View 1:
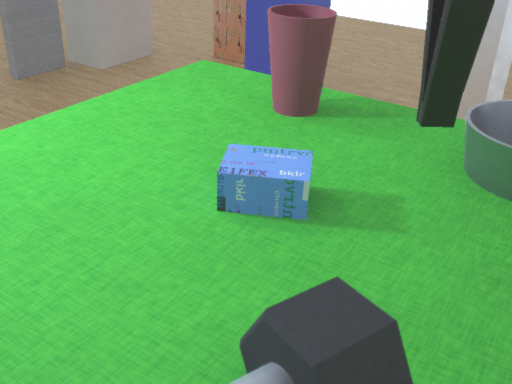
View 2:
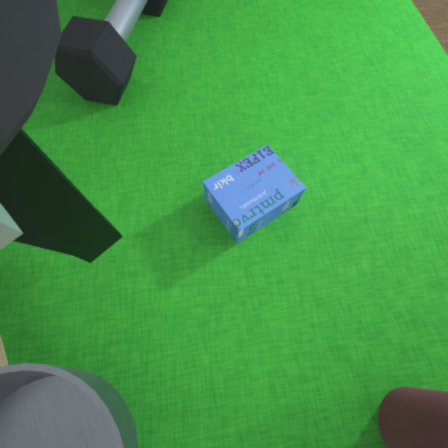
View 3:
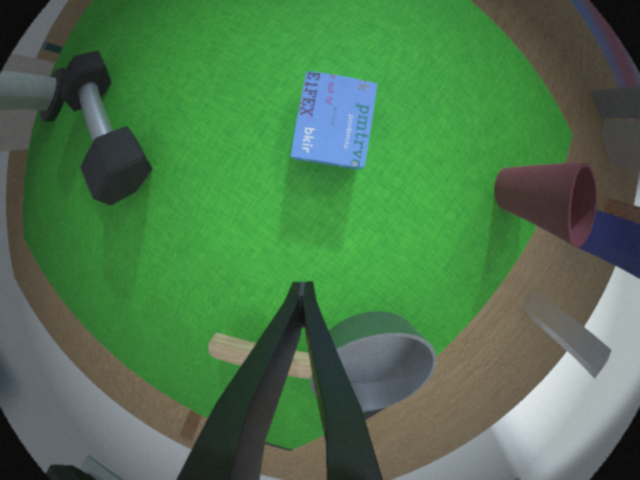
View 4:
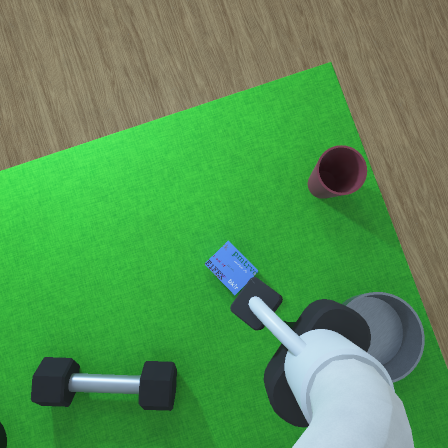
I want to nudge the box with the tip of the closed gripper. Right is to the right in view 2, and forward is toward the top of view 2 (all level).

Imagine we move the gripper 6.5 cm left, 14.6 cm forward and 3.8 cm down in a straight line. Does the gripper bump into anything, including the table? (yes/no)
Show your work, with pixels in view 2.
Path of the gripper's tip: (100, 242) to (72, 97)
Height above the table: 6.9 cm to 3.1 cm
Nothing is in the way.
Answer: no
